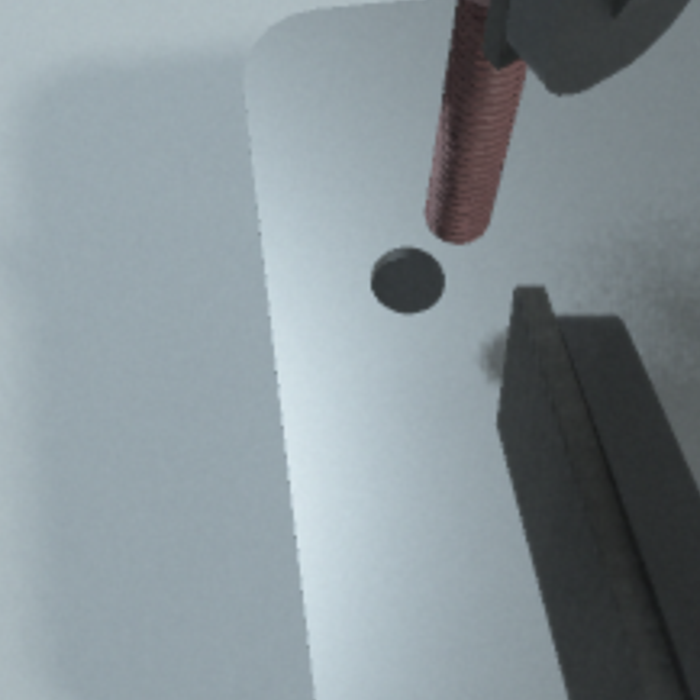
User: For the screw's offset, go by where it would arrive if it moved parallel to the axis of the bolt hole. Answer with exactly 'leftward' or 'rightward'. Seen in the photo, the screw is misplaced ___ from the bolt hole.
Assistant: rightward

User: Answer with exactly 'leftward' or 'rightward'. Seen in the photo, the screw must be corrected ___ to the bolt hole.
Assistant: leftward

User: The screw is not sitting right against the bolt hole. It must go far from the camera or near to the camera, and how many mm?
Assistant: Far from the camera, by 2.5 mm.
